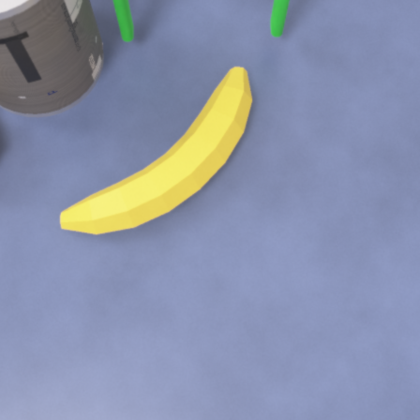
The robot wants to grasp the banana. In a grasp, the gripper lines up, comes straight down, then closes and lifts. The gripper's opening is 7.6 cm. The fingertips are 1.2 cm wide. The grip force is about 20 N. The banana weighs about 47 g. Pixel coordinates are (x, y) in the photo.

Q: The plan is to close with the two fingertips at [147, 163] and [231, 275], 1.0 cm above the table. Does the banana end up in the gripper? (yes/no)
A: yes
